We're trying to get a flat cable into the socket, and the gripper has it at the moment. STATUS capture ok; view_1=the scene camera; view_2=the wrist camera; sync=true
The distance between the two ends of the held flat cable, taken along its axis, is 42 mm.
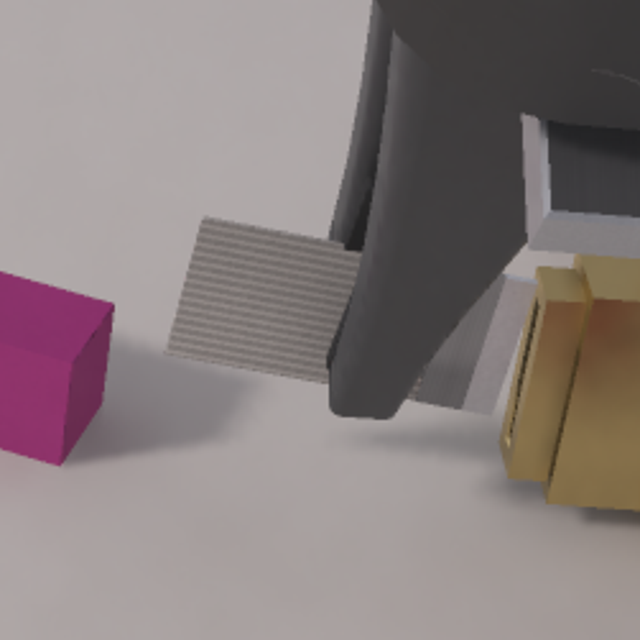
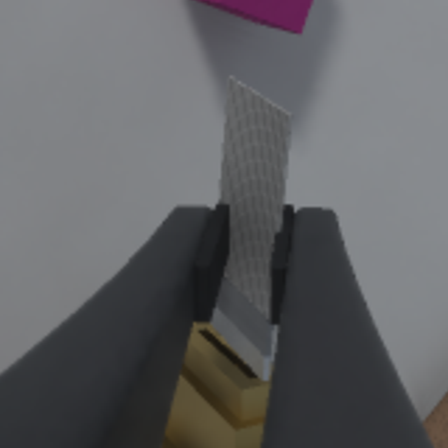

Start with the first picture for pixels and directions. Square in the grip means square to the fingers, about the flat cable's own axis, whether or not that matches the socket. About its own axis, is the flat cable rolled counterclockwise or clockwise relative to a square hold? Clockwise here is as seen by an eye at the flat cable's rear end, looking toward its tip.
Counterclockwise
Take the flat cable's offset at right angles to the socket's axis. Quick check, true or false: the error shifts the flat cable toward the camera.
True
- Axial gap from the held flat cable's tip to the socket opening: 1.7 mm
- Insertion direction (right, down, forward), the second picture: [-0.01, 0.98, 0.18]
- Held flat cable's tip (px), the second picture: (237, 349)
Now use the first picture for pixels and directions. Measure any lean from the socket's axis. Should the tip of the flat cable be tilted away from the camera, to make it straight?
No
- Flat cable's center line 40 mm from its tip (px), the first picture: (198, 288)
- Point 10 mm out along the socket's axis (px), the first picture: (443, 367)
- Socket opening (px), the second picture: (227, 351)
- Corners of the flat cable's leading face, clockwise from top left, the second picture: (208, 321), (214, 320), (269, 380), (262, 381)
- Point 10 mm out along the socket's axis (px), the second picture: (227, 292)
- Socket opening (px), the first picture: (522, 373)
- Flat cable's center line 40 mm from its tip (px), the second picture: (257, 106)
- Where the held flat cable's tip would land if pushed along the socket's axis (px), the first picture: (527, 349)
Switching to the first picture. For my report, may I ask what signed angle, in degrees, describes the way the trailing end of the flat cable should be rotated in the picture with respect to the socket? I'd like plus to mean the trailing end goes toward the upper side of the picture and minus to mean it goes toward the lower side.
-6°
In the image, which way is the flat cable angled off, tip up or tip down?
Tip down
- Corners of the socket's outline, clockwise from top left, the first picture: (536, 300), (538, 307), (508, 444), (506, 436)
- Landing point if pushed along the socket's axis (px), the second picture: (237, 359)
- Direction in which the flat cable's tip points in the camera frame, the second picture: [-0.09, 0.96, 0.26]
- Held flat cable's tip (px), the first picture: (514, 348)
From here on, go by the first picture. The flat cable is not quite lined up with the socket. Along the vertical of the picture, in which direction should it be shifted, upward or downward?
Downward
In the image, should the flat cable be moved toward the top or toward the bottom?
Bottom
